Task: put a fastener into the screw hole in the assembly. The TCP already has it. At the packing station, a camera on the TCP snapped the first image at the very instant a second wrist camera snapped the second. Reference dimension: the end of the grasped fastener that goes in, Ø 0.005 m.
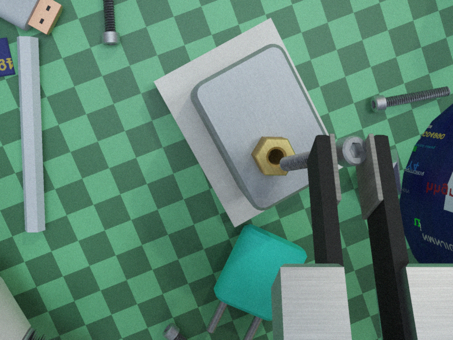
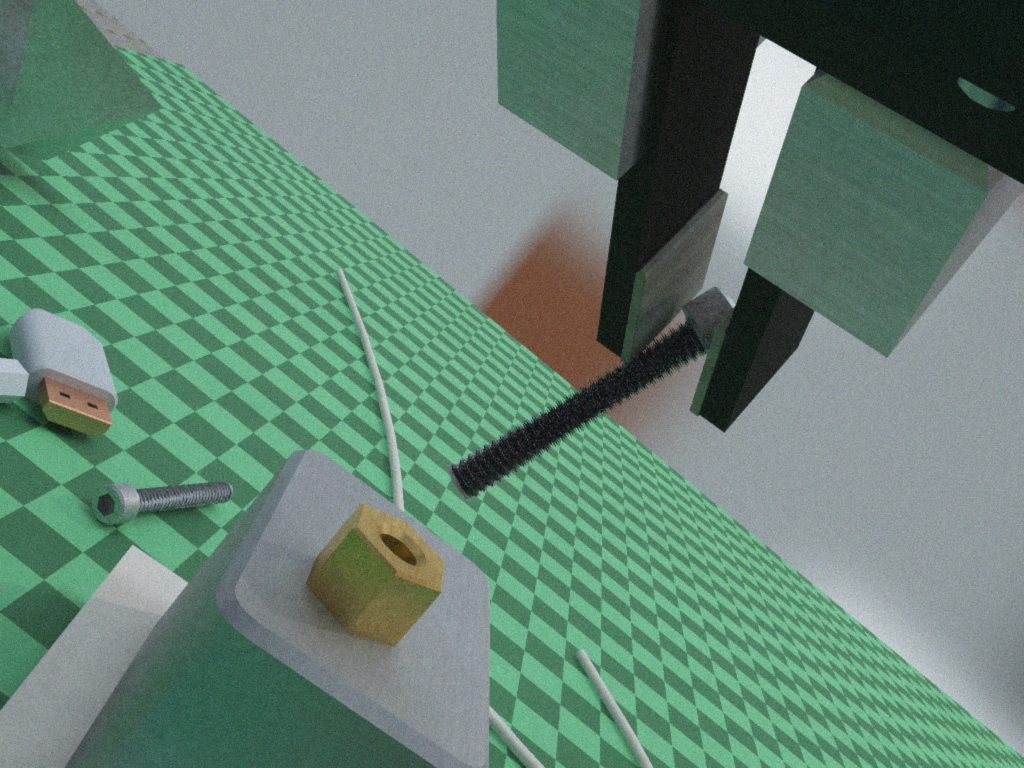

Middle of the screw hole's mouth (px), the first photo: [276, 157]
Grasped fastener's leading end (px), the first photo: [285, 164]
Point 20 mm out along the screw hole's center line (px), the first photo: [290, 164]
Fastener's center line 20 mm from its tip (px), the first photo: [318, 157]
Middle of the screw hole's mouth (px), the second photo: [402, 544]
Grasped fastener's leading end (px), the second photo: [457, 484]
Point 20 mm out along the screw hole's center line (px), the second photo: [506, 421]
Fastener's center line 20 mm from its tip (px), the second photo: [603, 394]
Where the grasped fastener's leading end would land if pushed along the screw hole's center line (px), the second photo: [402, 550]
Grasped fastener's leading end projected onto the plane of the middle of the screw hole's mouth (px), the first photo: [278, 160]
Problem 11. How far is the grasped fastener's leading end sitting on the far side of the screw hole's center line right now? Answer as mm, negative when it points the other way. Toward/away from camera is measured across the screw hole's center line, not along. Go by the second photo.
-1
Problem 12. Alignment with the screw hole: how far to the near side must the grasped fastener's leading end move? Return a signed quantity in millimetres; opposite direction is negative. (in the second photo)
-1
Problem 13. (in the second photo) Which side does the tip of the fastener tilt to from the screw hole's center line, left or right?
Left
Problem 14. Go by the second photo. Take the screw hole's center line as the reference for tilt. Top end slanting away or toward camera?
away
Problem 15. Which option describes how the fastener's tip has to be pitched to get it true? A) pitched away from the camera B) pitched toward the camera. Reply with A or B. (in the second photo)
A
